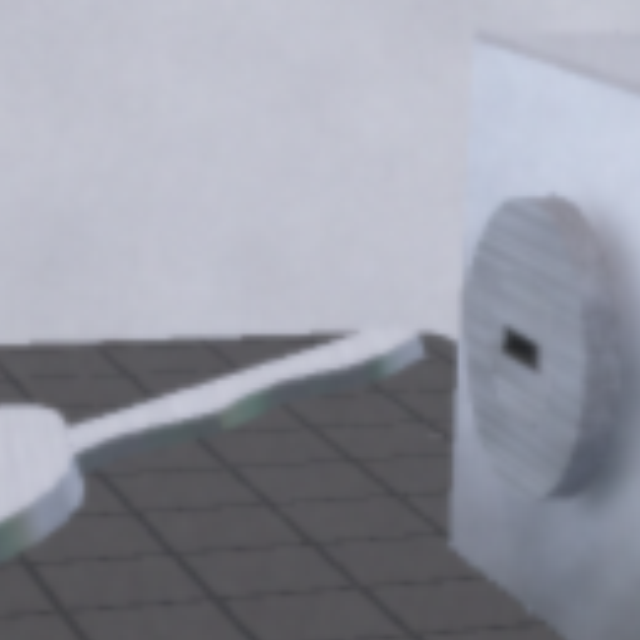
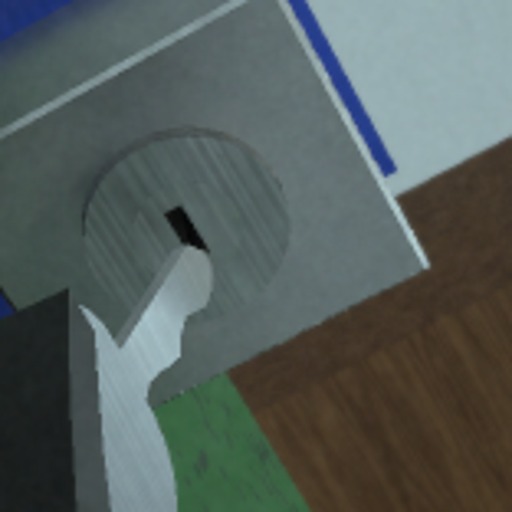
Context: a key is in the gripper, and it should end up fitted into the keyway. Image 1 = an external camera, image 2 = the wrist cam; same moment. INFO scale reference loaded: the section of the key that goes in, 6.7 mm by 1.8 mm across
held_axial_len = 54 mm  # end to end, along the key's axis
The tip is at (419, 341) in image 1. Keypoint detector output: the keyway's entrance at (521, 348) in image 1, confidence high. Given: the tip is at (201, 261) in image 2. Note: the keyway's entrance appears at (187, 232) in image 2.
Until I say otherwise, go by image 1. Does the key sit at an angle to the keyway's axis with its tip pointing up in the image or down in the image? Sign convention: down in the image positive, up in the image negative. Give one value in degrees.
-16
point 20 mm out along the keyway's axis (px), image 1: (276, 358)
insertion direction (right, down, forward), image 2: [-0.05, -0.43, 0.90]
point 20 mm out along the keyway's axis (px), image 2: (207, 317)

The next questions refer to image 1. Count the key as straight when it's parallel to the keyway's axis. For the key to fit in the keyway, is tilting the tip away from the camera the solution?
Yes
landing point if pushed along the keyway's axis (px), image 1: (521, 337)
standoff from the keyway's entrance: 8.5 mm
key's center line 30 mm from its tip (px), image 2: (116, 400)
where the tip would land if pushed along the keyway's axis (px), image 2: (192, 227)
